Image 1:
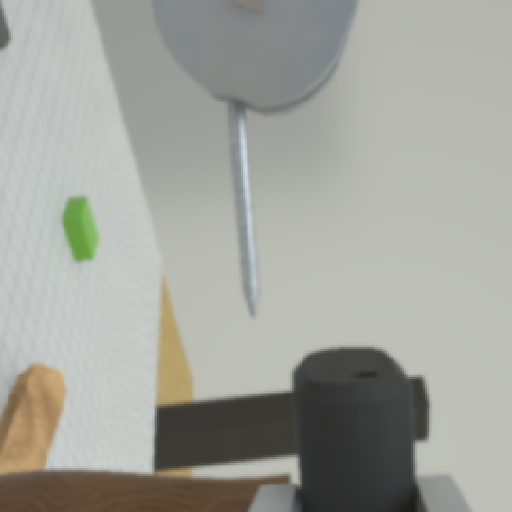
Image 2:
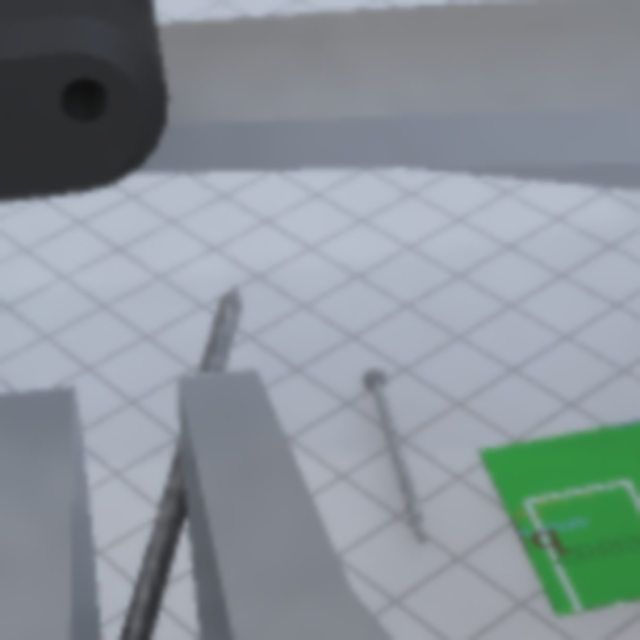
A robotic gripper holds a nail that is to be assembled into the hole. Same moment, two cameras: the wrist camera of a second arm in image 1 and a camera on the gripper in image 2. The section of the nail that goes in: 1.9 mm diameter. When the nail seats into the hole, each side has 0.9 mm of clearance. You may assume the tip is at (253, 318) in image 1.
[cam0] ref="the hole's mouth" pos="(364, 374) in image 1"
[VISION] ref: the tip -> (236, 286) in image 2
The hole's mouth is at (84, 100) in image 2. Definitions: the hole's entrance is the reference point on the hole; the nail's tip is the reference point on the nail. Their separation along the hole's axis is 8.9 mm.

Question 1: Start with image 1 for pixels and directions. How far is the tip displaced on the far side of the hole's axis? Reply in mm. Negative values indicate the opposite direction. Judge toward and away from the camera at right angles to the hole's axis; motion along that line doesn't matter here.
-9.5
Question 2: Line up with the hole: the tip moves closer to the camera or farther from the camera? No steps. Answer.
Farther
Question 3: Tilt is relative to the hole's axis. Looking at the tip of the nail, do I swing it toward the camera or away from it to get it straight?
Away
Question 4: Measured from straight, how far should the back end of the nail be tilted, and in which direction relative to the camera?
15°, toward the camera
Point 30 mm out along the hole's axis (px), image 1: (350, 107)
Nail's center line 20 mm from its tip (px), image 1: (237, 127)
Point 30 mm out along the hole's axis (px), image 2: (101, 325)
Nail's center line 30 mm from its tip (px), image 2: (158, 560)
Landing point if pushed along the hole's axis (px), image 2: (224, 225)
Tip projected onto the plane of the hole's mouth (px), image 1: (261, 399)
